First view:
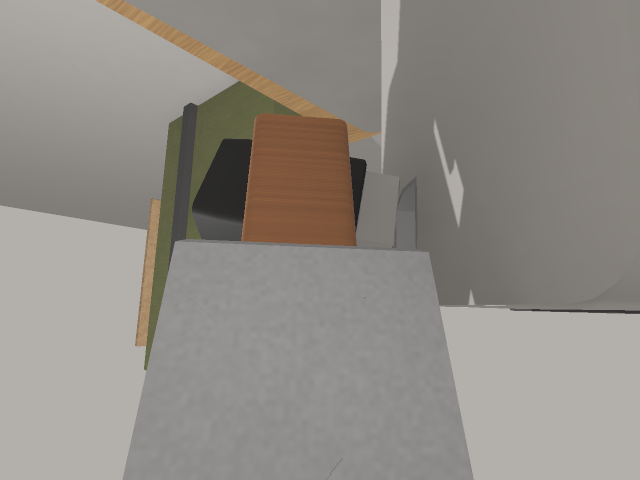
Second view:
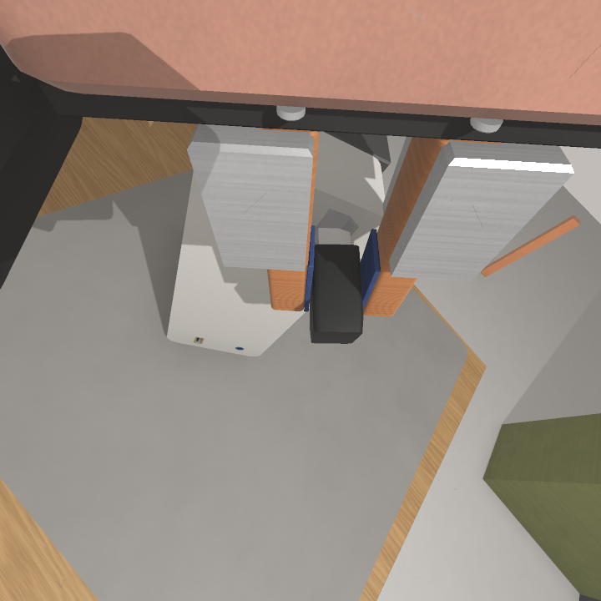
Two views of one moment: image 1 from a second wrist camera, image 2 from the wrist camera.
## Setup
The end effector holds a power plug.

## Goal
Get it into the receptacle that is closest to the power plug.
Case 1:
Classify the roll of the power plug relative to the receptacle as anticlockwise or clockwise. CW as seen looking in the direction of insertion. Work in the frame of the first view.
anticlockwise
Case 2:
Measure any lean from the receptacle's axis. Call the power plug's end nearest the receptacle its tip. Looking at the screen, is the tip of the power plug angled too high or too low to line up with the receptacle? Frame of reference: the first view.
Too low
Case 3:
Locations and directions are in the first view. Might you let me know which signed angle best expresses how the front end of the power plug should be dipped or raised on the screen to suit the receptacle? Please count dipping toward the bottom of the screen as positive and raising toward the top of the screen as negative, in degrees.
-7.8°
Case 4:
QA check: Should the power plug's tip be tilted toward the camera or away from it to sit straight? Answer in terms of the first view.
The tip should be tilted 9.1° away from the camera.
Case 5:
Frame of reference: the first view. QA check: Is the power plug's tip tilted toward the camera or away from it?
The tip is tilted 9.1° toward the camera.
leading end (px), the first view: (391, 226)
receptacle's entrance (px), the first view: (405, 232)
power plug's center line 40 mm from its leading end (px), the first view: (228, 195)
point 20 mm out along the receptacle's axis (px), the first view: (322, 228)
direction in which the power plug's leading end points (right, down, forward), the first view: [0.98, 0.19, -0.05]
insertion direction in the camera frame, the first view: [0.99, 0.04, 0.10]
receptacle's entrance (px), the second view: (333, 232)
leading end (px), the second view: (331, 239)
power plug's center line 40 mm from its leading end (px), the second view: (334, 330)
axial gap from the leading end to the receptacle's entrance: 3.4 mm
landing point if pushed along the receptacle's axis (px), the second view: (331, 233)
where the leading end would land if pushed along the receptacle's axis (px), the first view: (405, 226)
